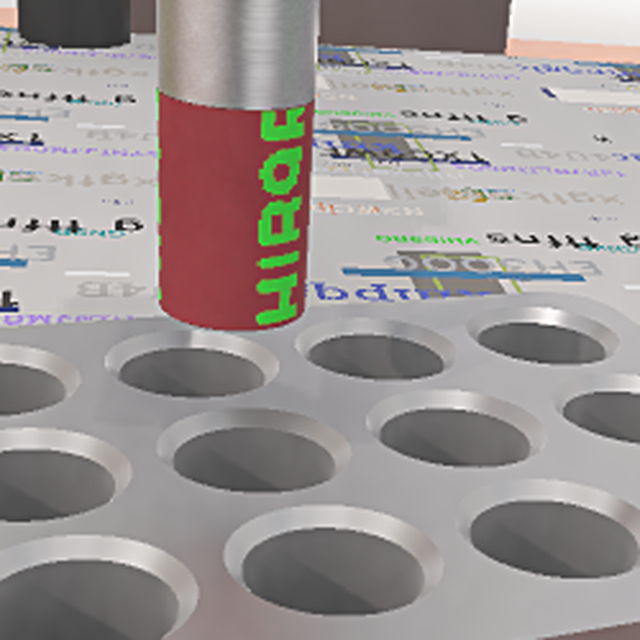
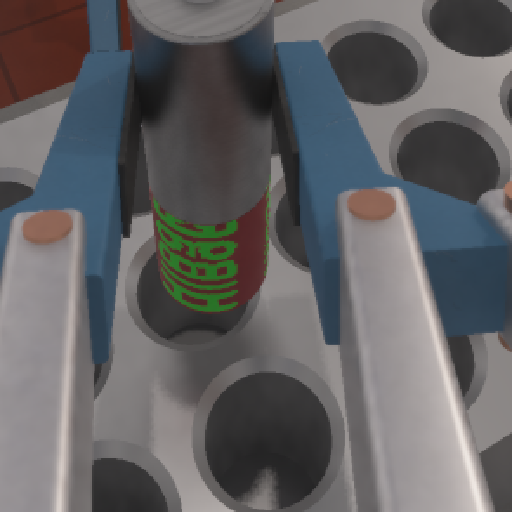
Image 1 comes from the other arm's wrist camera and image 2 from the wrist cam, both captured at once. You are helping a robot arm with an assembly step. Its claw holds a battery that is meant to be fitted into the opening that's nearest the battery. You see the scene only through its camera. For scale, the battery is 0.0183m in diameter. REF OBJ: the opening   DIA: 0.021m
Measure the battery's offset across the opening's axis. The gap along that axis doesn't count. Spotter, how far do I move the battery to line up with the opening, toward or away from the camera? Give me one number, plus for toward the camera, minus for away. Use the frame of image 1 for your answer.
+5.9 mm

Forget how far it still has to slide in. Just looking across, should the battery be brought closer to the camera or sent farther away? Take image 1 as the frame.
closer
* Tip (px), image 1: [232, 306]
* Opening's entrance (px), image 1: [255, 448]
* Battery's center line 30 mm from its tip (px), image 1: [237, 57]
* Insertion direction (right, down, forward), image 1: [-0.09, 0.85, 0.52]
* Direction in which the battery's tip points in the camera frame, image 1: [-0.09, 0.85, 0.52]
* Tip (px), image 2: [213, 261]
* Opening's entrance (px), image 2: [193, 282]
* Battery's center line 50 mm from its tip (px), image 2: [204, 66]
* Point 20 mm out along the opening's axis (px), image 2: [189, 222]
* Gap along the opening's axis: 16.7 mm
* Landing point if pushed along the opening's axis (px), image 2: [215, 310]
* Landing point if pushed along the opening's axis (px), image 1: [230, 427]
